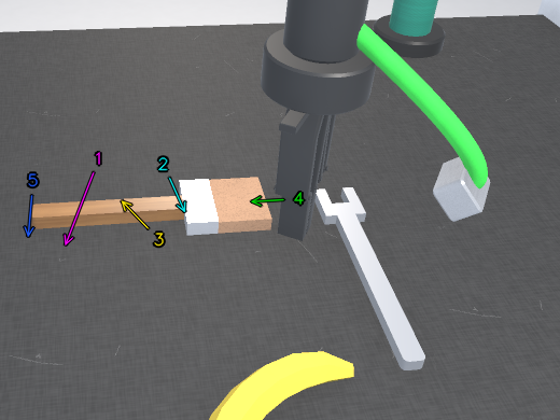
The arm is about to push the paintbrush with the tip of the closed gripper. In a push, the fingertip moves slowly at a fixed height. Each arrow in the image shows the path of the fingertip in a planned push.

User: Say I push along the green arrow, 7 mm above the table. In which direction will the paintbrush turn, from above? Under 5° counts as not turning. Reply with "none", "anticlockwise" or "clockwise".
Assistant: none
